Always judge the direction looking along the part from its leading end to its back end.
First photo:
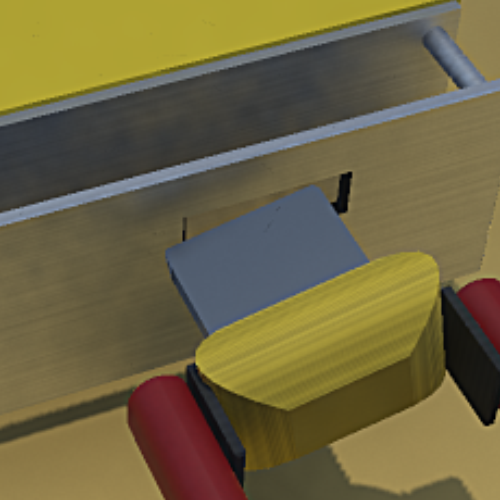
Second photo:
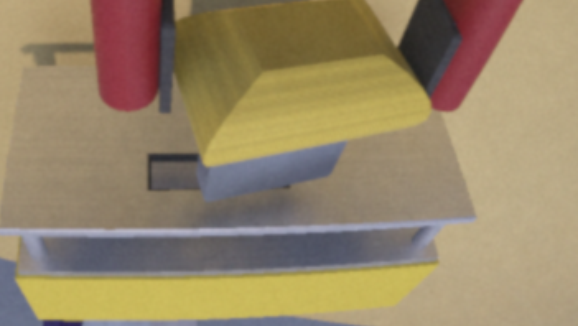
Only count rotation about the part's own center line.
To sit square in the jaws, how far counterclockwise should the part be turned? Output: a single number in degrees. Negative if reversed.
+11.7
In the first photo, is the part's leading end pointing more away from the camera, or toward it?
away
